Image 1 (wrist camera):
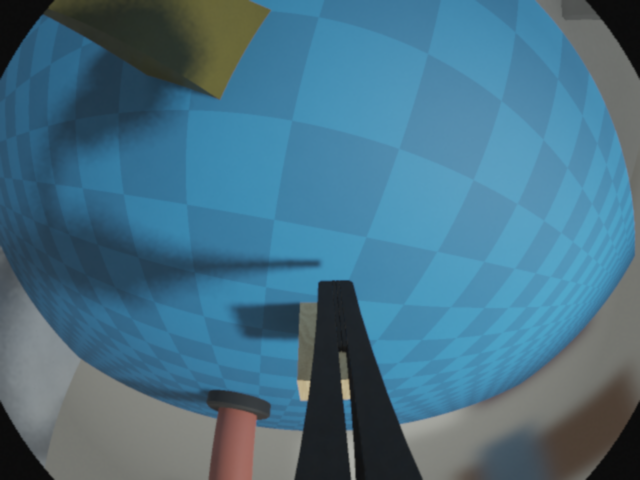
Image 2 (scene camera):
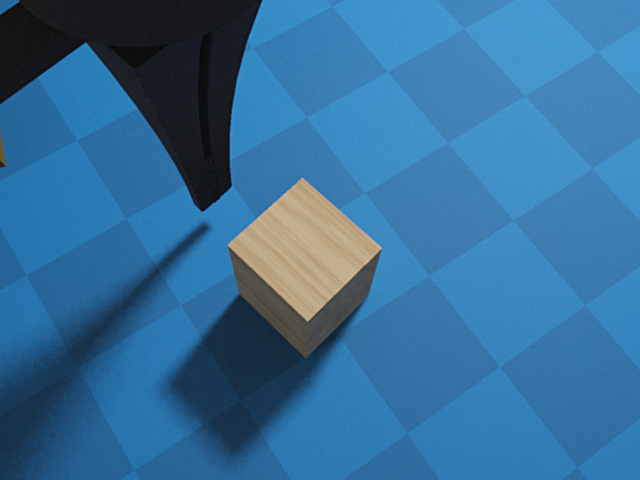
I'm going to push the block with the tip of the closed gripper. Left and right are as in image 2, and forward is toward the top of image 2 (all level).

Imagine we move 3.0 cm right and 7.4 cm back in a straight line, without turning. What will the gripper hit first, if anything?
The block
